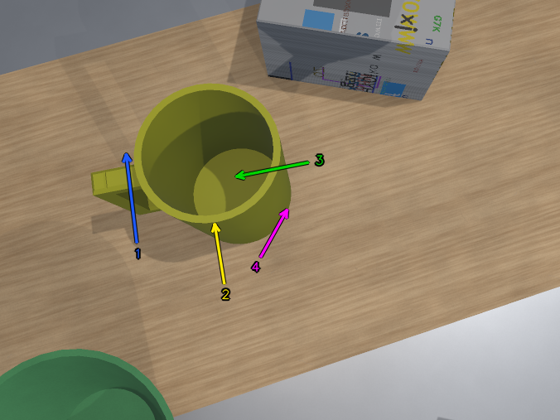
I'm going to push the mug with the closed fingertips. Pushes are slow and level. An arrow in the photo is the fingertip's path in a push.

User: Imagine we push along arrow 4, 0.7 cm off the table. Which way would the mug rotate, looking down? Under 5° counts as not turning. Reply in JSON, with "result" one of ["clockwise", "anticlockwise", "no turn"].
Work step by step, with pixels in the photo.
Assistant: The push goes from (260, 256) to (286, 210).
In the photo, it goes mostly up.
The center of mass is at (218, 180). Projected to the push's height, it's at (229, 193).
The push's line passes right of the center of mass.
Pushing up, right of the center of mass, turns it counterclockwise.
Answer: {"result": "anticlockwise"}
